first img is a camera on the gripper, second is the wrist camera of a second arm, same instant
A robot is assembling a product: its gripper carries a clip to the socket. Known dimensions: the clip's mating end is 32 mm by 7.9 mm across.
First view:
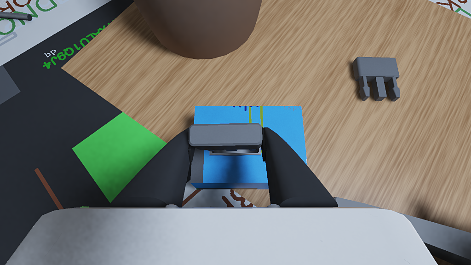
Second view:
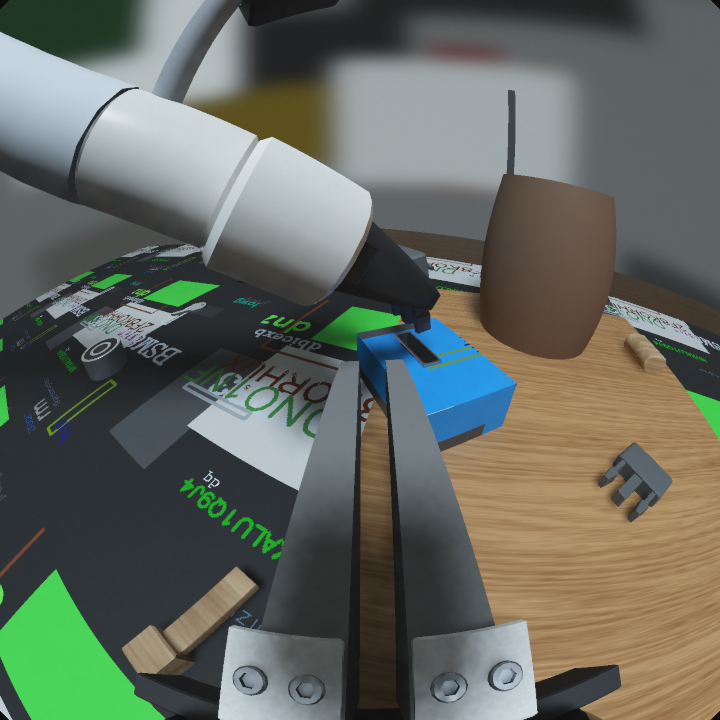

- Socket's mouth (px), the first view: [235, 146]
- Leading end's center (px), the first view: [231, 144]
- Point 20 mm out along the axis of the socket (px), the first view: [235, 137]
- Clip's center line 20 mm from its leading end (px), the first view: [228, 140]
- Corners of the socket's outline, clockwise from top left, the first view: [211, 140], [258, 140], [259, 153], [211, 153]
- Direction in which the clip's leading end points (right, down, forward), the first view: [0.07, 0.18, 0.98]
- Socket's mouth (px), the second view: [416, 346]
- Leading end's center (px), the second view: [410, 321]
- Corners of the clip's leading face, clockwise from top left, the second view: [392, 314], [404, 310], [431, 328], [417, 334]
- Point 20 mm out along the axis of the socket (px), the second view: [419, 314]
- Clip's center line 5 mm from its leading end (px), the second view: [409, 312]
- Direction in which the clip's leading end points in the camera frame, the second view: [0.22, 0.81, 0.54]
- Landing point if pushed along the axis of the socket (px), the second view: [409, 346]
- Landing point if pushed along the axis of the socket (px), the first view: [232, 151]
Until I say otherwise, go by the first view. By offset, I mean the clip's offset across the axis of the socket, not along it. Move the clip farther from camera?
Yes
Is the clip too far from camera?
No
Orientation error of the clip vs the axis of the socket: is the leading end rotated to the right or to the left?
Right
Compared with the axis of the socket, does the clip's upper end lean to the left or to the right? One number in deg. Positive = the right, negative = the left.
-4
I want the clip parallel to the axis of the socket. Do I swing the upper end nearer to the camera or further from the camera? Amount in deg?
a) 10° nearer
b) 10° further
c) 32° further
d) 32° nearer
b
